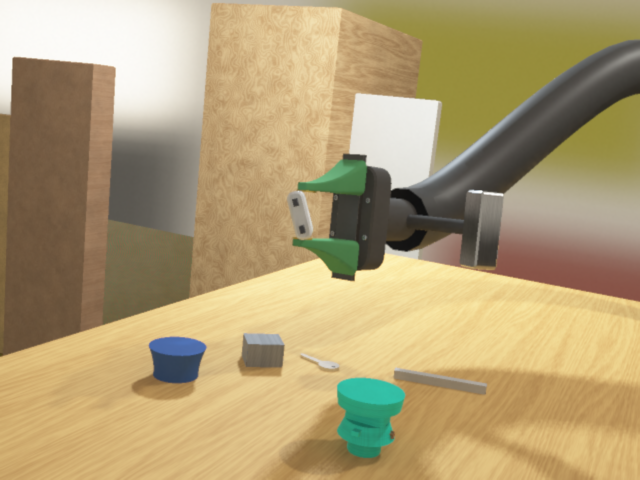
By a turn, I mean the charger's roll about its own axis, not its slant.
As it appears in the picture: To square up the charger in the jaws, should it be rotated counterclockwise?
no
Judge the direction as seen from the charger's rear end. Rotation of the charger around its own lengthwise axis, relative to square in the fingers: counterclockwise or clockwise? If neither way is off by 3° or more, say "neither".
clockwise
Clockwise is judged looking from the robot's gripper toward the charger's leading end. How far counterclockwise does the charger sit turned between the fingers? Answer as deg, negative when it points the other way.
-19
